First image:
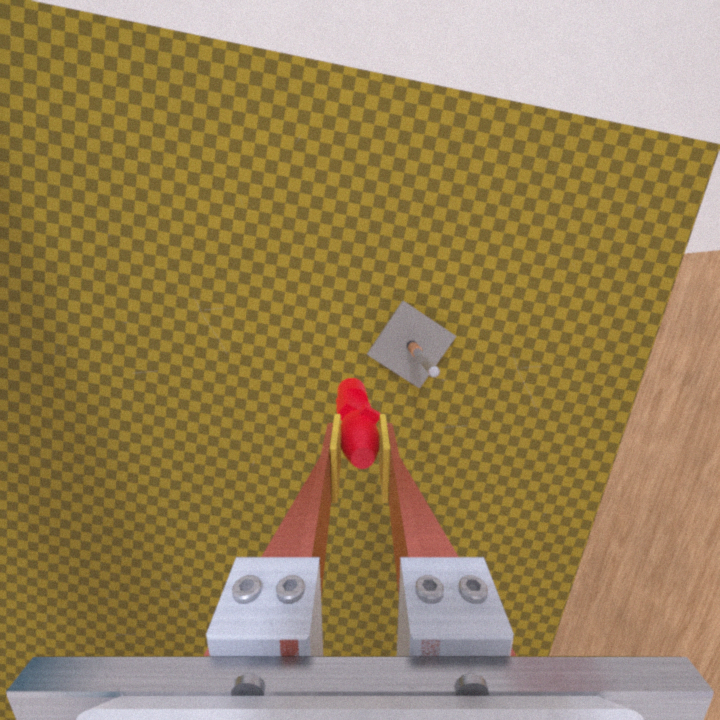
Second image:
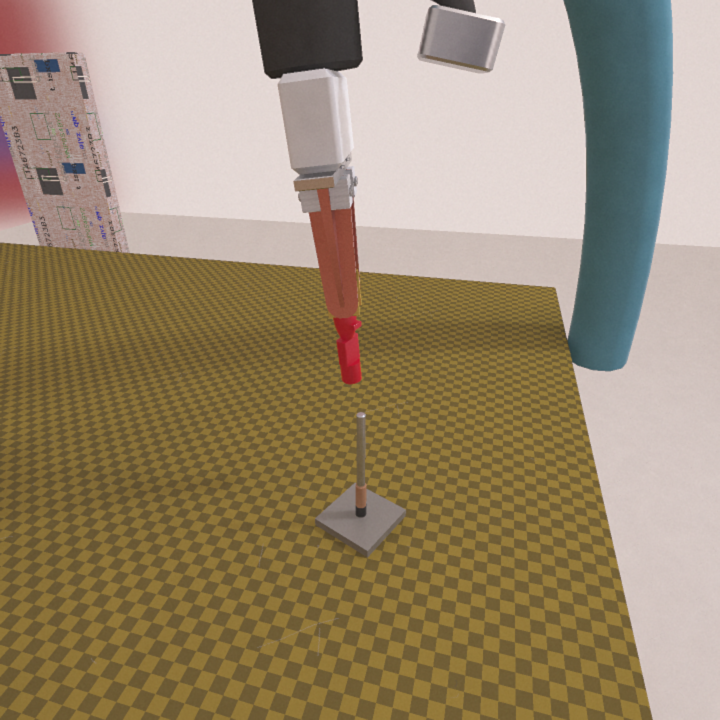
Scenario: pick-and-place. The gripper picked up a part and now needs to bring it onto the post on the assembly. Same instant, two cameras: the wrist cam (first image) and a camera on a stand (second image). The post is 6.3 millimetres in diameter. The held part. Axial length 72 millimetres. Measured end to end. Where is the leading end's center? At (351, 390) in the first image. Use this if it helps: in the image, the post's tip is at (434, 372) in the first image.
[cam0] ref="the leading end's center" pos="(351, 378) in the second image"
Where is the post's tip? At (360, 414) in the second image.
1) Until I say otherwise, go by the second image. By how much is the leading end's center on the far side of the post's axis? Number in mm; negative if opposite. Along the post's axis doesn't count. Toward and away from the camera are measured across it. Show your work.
The second image: leading end at (351, 378), post at (360, 414)
The first image: leading end at (351, 390), post at (434, 372)
Let g be the gap along the axis, d the offset away from the second image's camera, and s the offset to the right in the second image
s ≈ -6.6 mm
In the second image it looks 27.2 mm out along the axis: 0.82 g + 0.57 d + 0.01 s = 27.2
In the first image it looks -41.3 mm across the axis (right is positive): -0.81 d + 0.59 s = -41.3
Solving: g = 1.2 mm, d = 46.2 mm
=> 46.2
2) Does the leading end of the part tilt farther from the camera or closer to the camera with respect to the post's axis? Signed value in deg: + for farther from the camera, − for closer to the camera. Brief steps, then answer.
If it were straight, the part would be seen about 59° from end-on
It's seen about 55° from end-on
Its rear end leans 59 - 55 = 4° closer to the camera, so its leading end points farther from the camera
=> 4
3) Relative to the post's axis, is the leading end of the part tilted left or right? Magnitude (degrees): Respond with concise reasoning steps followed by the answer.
Leading end at (351, 378)
50 mm back along its center line: (345, 321)
If it were straight, that would be at (351, 319)
The difference has a component of 5.9 px left
At about 1.39 px/mm, that's 5.9 / 1.39 = 4.2 mm
Its rear end leans asin(4.2 / 50) = 5° that way, so its leading end points right
=> right, 5°
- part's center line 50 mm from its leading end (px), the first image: (358, 431)
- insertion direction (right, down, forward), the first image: [0.00, -0.19, 0.98]
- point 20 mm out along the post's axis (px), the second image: (361, 389)
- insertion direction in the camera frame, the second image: [0.01, 0.87, 0.49]
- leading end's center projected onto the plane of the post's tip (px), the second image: (351, 379)
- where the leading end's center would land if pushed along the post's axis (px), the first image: (351, 390)
